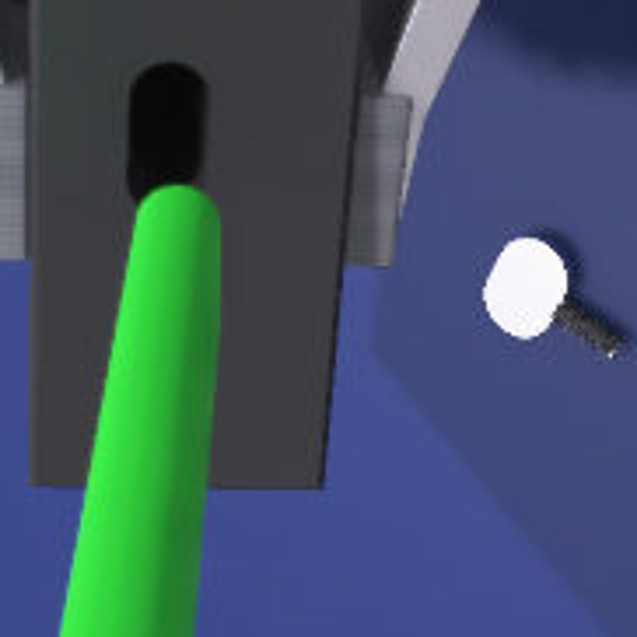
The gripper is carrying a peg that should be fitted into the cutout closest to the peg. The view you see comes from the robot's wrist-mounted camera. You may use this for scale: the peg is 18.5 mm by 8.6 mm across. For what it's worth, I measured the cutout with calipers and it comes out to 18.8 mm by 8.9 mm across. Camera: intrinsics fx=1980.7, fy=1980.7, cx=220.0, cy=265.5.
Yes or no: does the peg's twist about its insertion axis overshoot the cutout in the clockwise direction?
No
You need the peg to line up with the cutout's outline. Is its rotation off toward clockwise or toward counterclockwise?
It's off toward counterclockwise.
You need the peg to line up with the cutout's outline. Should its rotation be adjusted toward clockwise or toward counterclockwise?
It should be adjusted toward clockwise.
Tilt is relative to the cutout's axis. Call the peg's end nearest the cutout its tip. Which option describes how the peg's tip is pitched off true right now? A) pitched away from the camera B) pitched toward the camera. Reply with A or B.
A
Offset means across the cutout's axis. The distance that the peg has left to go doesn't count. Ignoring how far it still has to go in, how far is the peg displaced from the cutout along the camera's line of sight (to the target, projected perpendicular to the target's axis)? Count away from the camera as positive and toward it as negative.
+5.5 mm
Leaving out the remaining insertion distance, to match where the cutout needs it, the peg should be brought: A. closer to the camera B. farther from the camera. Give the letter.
A
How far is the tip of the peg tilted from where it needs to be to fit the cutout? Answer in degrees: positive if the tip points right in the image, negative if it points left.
+5.2°
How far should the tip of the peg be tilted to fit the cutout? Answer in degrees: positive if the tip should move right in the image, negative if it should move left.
-5.2°
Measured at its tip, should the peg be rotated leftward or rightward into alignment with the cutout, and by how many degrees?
Leftward, 5.2°
